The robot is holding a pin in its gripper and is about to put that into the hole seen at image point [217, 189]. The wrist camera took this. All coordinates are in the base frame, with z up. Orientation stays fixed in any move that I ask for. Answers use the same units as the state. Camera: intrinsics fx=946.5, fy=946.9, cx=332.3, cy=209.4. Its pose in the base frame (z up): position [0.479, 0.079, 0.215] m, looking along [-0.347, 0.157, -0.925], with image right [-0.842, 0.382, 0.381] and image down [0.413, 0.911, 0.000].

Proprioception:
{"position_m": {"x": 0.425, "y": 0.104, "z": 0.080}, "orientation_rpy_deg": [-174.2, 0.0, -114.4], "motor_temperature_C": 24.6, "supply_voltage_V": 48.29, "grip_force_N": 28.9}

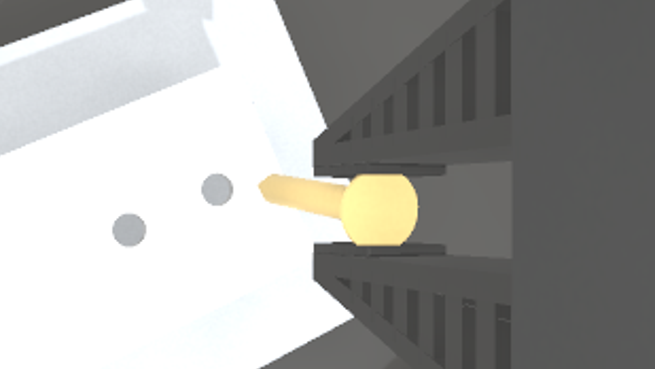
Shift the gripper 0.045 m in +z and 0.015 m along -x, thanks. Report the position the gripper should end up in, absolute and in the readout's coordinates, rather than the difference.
{"x": 0.410, "y": 0.104, "z": 0.125}
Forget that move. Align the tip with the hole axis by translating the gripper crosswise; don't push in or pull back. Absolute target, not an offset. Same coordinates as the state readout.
{"x": 0.433, "y": 0.101, "z": 0.080}
